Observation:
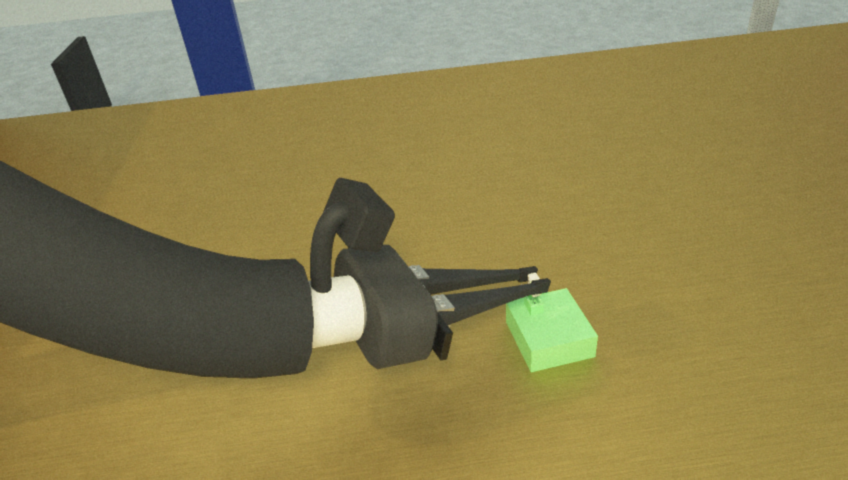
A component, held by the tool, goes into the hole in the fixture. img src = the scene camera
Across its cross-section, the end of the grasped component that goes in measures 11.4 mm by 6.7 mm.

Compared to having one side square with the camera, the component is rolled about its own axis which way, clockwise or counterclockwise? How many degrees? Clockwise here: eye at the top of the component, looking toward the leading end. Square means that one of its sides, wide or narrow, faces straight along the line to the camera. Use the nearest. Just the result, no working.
counterclockwise, 22°
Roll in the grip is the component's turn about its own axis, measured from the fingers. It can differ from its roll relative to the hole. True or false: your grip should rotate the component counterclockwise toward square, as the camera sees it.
True
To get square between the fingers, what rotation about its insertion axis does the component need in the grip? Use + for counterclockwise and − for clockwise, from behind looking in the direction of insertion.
13°
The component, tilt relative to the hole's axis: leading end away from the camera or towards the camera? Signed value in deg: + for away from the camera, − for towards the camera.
0
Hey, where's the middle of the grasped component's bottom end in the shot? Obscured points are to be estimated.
(534, 292)
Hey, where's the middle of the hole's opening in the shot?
(533, 299)
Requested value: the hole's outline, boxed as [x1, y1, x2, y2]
[527, 293, 540, 304]
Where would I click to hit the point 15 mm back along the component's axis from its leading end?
(534, 278)
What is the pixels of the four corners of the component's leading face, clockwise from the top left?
(527, 288), (535, 287), (540, 295), (532, 297)
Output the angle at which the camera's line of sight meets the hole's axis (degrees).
49°
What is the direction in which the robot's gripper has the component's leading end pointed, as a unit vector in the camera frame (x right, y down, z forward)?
[0.07, 0.80, 0.59]
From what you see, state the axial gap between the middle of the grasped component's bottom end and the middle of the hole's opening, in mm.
7.6 mm
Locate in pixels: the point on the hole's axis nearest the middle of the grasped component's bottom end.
(534, 292)
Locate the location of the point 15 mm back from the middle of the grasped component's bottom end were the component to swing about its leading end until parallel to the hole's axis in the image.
(534, 278)
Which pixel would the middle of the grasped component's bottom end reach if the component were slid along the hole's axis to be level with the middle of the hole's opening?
(533, 299)
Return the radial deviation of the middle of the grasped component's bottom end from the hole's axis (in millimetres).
0.0 mm
